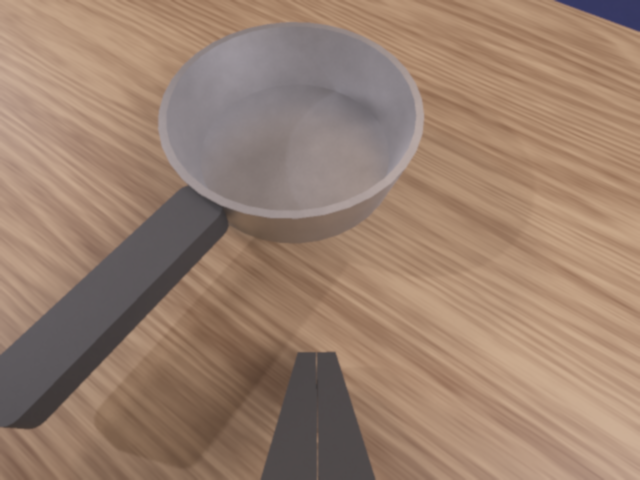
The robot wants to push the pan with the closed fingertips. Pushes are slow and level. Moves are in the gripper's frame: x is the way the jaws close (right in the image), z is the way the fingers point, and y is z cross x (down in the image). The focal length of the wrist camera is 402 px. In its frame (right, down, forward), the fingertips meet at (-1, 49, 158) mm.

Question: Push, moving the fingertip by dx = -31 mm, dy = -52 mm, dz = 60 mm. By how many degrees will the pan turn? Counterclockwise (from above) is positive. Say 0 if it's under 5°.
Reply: -10
